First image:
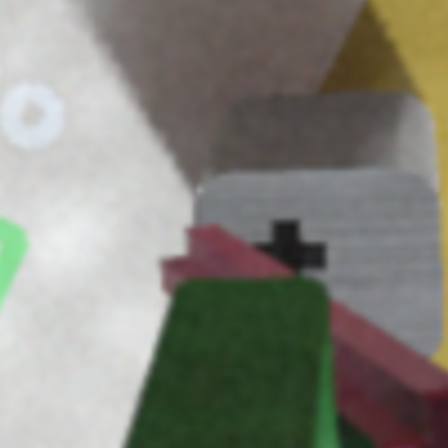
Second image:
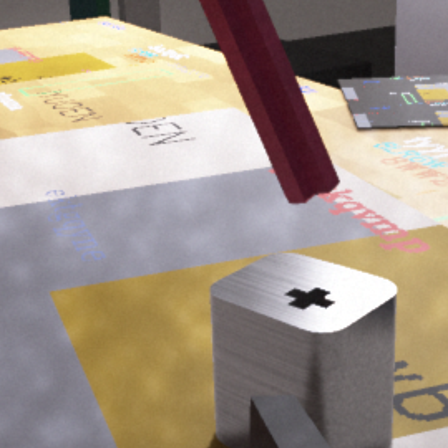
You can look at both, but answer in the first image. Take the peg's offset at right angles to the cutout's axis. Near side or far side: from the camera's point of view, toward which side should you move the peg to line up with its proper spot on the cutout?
Far side
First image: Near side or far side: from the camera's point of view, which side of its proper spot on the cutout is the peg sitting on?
Near side
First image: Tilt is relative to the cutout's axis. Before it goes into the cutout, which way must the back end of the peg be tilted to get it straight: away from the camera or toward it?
The back end must be tilted 16° away from the camera.
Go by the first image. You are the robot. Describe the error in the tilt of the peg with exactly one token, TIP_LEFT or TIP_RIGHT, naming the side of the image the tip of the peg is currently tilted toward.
TIP_LEFT
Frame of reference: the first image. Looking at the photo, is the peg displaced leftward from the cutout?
Yes
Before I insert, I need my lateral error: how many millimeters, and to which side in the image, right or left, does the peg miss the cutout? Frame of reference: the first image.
9.0 mm, left
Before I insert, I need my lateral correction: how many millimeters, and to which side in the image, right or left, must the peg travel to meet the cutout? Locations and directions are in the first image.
9.0 mm, right
